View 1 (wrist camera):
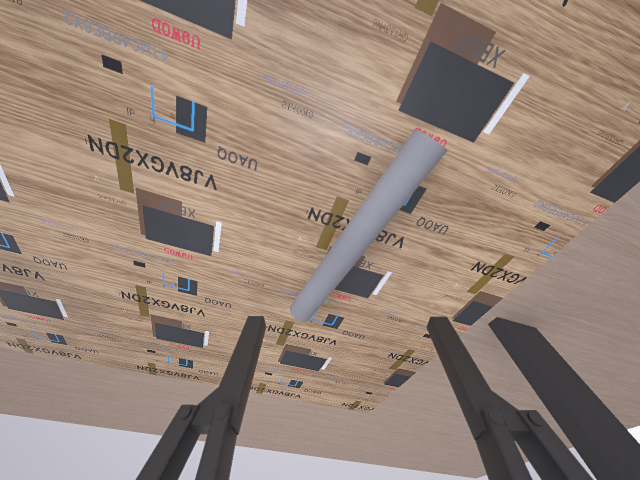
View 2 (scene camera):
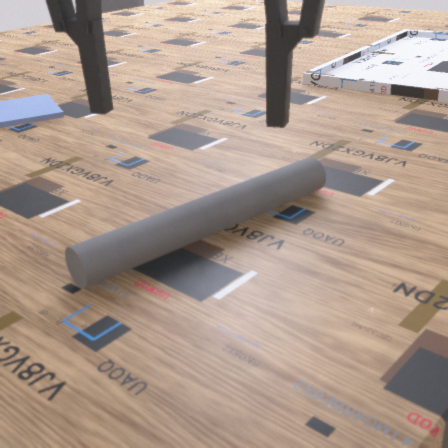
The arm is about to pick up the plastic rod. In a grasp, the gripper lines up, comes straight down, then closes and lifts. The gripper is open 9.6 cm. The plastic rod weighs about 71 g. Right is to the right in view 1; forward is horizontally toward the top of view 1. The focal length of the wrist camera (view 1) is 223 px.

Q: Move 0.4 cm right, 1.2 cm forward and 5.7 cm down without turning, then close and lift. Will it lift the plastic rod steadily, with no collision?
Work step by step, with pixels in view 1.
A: Open fingertips: [285, 249] and [409, 248]
Their height above the table: 1.8 cm
Way in: clear.
The fingers overlap it by 0.6 cm from their tips.
They meet a corner or a slope.
That's too steep for friction to hold.
Answer: No
